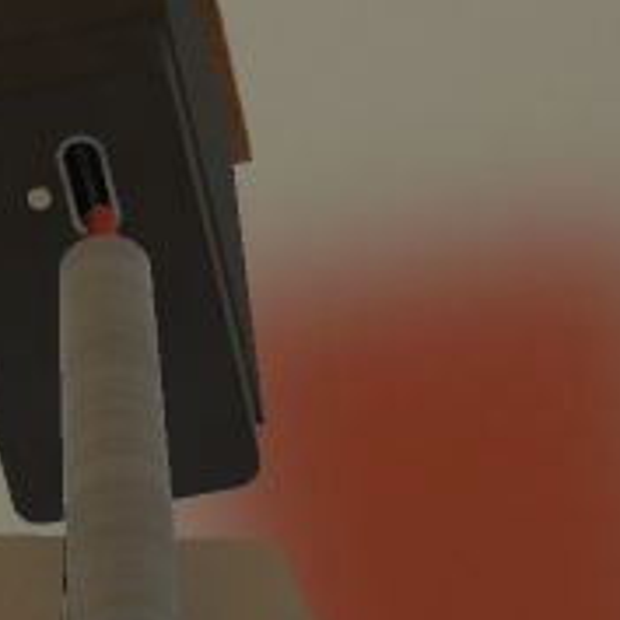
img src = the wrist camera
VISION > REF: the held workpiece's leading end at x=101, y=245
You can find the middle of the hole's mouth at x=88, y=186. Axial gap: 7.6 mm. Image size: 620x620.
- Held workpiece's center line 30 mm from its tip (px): x=117, y=525
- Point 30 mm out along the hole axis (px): x=85, y=402
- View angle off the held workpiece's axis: 38°
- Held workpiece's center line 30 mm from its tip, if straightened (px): x=99, y=484
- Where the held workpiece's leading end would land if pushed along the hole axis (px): x=101, y=197

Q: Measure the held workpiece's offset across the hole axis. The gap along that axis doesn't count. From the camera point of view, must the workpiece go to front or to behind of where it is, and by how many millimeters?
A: To front, 1.0 mm

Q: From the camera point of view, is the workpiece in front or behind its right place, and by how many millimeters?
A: Behind, 1.0 mm

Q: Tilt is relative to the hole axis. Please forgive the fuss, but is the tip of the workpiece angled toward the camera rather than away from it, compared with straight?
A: Yes

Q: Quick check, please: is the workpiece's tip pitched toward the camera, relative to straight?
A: Yes

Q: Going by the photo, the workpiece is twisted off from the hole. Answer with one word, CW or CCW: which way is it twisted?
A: CW

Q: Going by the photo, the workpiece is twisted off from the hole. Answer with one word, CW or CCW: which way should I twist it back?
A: CCW

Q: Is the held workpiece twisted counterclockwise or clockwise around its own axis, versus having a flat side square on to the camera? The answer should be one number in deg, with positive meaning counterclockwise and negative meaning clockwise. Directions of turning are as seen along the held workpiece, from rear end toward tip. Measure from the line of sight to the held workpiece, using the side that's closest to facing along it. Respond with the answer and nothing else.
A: -3
